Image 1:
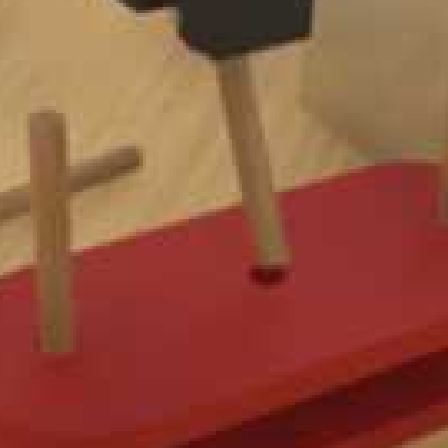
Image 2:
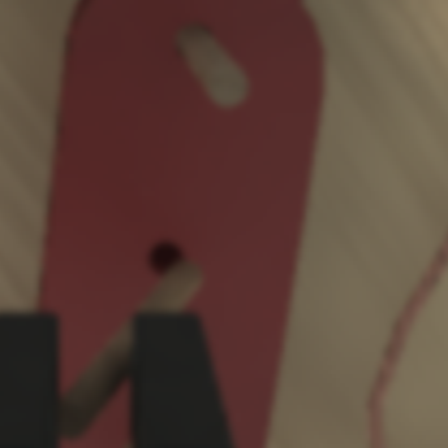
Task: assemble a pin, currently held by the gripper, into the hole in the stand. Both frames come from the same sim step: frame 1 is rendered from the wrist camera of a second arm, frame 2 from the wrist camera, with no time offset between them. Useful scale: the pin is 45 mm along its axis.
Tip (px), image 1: (273, 260)
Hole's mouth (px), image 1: (267, 274)
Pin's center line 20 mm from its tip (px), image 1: (240, 105)
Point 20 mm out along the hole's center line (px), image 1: (274, 139)
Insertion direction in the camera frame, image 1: [-0.05, 0.82, 0.57]
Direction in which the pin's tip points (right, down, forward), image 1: [0.19, 0.93, 0.31]
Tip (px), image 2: (186, 276)
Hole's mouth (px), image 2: (166, 259)
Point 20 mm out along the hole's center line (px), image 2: (181, 311)
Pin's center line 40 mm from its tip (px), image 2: (83, 402)
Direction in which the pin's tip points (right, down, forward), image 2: [0.32, -0.29, 0.90]
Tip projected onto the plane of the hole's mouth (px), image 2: (183, 266)
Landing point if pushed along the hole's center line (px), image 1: (272, 286)
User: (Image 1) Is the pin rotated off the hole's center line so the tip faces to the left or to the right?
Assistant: Right
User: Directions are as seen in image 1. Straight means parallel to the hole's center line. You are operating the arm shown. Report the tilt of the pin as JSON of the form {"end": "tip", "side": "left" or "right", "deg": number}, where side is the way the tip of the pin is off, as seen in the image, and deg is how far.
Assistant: {"end": "tip", "side": "right", "deg": 14}
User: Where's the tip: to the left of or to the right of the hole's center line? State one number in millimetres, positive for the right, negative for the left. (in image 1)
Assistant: +1
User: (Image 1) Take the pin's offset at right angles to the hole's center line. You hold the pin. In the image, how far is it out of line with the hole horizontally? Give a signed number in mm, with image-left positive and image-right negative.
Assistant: -1 mm
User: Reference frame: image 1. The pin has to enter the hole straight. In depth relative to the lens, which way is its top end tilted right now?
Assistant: Away from the lens
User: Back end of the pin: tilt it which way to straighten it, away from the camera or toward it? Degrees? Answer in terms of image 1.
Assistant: Toward the camera, 16°
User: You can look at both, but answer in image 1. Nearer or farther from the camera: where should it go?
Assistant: farther
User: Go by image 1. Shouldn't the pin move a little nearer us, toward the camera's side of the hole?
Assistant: No
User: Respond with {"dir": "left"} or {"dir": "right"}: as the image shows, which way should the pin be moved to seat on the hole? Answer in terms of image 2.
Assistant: {"dir": "left"}
